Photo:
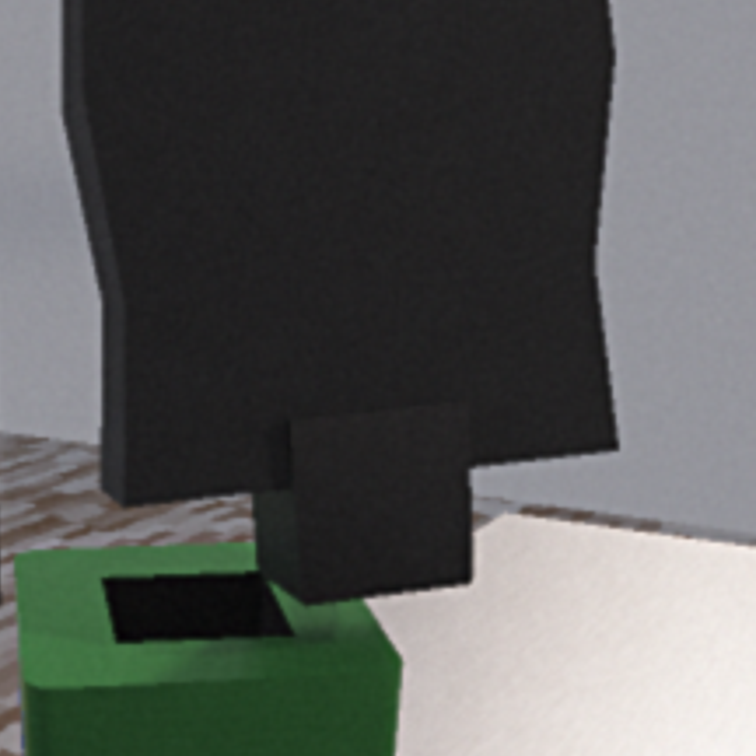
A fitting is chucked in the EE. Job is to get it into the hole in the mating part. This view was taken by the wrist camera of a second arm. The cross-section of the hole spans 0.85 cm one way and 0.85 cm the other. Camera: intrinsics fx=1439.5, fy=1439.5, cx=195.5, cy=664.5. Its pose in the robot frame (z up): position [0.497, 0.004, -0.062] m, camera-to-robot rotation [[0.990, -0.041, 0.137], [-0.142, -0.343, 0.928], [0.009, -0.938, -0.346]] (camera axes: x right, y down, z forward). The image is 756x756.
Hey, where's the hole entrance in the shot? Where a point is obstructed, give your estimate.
(193, 605)
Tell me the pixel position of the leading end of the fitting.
(361, 580)
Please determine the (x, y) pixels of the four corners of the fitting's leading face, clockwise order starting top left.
(257, 576), (412, 556), (475, 585), (302, 608)
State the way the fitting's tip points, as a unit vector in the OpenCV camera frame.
[0.09, 0.96, 0.26]
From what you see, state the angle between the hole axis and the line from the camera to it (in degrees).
67°
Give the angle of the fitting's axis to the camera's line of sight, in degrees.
78°
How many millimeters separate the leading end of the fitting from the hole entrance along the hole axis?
2.5 mm
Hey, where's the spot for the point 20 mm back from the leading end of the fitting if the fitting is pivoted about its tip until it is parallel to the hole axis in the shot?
(392, 121)
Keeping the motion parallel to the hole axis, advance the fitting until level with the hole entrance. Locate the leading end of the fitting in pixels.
(357, 630)
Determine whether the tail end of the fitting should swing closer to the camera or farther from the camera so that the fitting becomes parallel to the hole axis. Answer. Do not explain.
Closer
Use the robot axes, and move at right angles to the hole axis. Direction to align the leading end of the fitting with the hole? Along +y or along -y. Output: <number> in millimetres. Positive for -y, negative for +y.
-3.9
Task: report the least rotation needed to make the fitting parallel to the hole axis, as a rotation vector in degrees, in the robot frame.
[11, 4, 0]
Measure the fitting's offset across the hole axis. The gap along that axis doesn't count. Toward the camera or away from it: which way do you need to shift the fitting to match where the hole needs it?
Away
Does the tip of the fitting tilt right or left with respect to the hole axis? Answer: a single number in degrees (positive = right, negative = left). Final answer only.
6
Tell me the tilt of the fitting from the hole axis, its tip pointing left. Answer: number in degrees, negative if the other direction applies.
-6
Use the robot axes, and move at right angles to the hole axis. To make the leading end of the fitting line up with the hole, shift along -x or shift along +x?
-x
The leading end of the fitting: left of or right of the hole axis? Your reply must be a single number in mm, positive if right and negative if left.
7.9
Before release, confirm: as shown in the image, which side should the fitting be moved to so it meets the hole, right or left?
Left
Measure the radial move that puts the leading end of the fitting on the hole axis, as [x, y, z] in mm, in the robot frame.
[-7.3, 3.9, 0.3]
